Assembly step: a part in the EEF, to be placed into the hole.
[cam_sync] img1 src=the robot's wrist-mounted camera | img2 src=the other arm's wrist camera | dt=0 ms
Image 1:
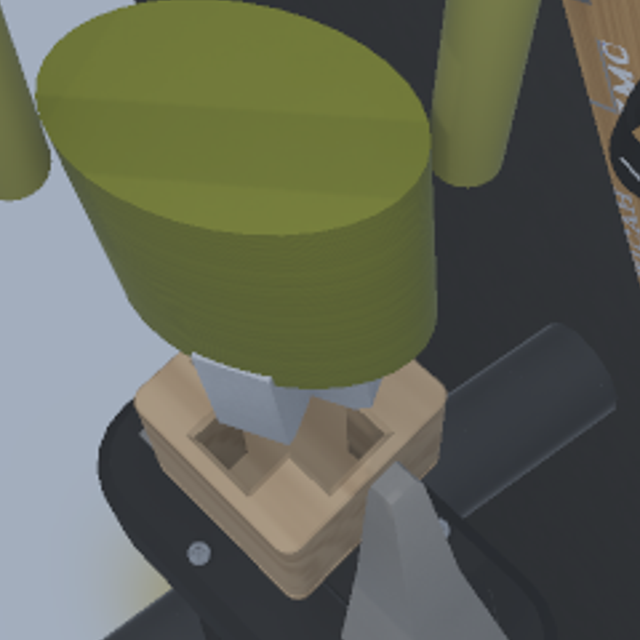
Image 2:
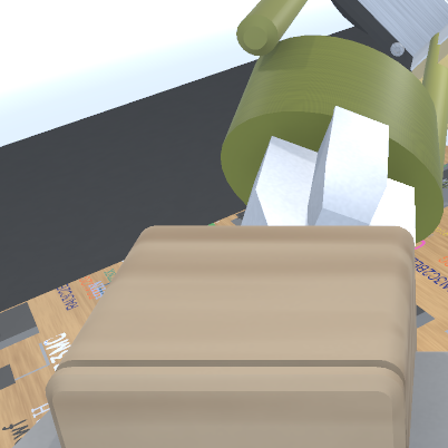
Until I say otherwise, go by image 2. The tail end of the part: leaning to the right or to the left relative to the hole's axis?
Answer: left

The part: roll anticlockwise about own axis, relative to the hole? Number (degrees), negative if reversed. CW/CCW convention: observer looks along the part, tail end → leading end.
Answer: 24

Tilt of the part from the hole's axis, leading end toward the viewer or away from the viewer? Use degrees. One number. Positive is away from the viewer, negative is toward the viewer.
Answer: 1

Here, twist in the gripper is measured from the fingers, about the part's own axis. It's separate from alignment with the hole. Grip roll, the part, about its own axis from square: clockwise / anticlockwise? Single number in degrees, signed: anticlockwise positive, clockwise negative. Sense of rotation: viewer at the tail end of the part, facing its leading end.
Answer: -23

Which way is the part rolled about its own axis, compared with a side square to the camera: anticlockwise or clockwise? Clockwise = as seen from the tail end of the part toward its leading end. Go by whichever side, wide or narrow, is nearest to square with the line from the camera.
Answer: anticlockwise

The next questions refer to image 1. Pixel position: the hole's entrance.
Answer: (289, 396)

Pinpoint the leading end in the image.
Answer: (296, 363)

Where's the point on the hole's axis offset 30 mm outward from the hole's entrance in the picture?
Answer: (278, 320)

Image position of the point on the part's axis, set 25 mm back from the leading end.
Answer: (276, 290)

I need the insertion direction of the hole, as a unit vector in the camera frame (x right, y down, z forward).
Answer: [0.03, 0.49, 0.87]

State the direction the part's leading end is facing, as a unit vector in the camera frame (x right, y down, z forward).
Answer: [0.09, 0.50, 0.86]

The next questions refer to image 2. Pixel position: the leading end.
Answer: (323, 267)

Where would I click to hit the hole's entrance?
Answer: (288, 335)

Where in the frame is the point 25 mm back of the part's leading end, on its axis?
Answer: (333, 191)

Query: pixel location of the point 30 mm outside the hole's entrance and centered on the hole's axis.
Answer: (316, 231)

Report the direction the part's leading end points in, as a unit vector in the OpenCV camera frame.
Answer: [0.05, 0.51, -0.86]

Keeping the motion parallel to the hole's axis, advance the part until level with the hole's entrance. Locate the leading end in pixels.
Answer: (306, 335)

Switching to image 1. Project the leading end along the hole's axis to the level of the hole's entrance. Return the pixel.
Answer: (301, 407)

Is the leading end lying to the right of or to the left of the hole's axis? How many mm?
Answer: 1.6 mm right

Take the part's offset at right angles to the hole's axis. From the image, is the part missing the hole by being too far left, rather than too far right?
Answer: No

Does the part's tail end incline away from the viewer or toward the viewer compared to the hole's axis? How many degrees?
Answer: 1 degree away
